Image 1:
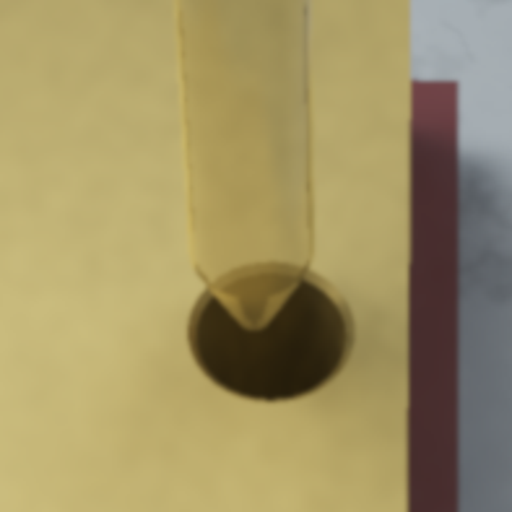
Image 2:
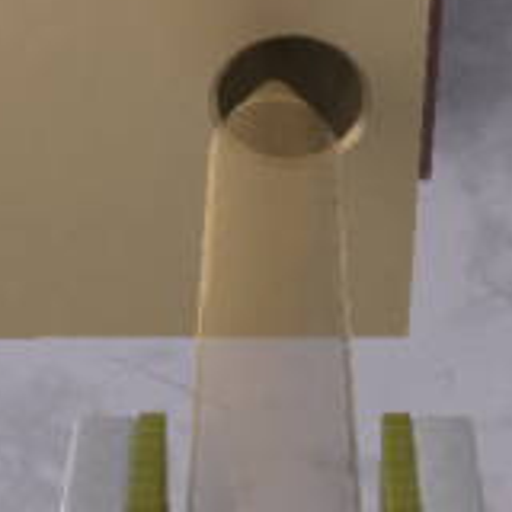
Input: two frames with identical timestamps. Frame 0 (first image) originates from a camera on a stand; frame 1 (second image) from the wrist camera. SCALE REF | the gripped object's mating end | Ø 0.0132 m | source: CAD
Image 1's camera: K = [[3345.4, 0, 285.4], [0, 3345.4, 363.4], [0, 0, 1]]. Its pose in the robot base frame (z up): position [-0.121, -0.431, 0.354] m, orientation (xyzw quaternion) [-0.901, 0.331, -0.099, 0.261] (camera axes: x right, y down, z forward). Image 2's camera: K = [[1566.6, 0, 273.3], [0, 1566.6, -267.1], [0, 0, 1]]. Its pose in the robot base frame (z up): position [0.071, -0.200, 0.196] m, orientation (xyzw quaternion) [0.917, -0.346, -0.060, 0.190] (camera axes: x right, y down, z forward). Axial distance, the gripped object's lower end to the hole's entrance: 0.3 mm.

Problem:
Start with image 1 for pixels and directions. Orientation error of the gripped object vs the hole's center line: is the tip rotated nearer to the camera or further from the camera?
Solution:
nearer

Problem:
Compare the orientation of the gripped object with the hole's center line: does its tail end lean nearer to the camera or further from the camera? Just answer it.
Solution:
further

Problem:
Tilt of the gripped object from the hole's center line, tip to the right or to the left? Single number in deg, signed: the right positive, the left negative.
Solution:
1

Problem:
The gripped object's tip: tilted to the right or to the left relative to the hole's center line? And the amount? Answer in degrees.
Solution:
right, 1°

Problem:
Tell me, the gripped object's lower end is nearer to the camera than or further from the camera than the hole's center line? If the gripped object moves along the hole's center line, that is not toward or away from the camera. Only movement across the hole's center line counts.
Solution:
further

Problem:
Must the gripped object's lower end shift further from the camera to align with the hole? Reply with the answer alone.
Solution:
no
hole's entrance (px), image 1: [271, 331]
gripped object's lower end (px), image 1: [254, 317]
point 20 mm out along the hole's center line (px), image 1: [271, 224]
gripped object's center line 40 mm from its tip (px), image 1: [245, 69]
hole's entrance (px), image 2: [290, 103]
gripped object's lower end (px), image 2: [273, 93]
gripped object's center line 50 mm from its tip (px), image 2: [273, 431]
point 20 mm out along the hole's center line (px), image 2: [296, 226]
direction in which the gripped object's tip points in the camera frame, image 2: [0.00, -0.32, 0.95]
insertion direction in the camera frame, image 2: [-0.02, -0.39, 0.92]
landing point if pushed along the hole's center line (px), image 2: [273, 92]
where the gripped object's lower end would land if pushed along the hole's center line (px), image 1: [254, 319]

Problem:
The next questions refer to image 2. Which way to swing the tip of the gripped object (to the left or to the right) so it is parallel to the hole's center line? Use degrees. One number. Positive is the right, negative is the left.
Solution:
-1

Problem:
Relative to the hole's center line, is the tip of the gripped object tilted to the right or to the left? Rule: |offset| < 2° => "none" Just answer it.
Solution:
none
